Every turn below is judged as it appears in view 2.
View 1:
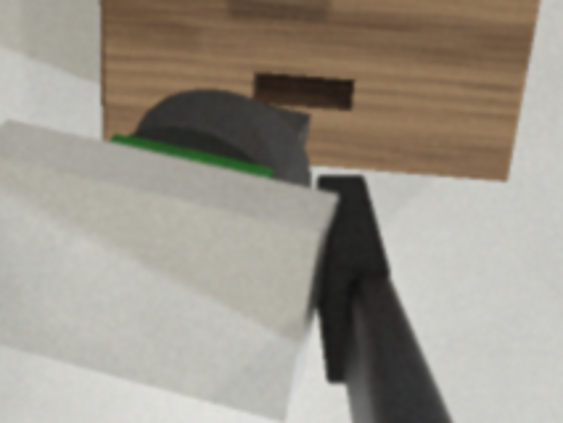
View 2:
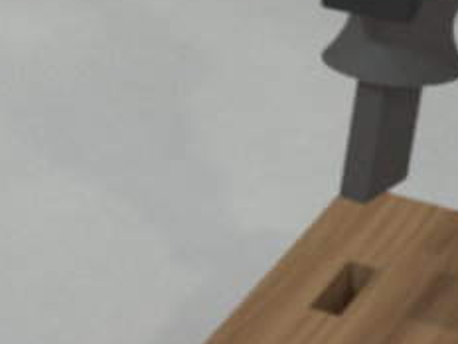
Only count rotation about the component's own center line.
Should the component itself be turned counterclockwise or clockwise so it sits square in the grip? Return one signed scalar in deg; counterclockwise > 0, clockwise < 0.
7
